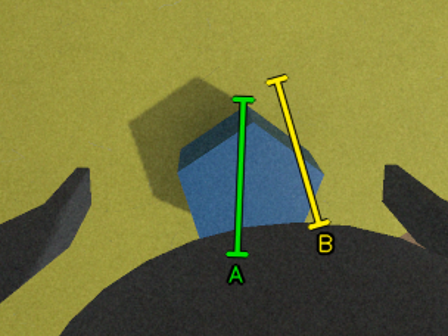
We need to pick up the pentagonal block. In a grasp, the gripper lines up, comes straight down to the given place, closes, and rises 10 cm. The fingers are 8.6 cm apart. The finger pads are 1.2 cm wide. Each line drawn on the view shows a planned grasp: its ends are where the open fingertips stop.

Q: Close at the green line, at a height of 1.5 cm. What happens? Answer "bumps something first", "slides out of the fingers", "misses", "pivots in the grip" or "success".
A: success
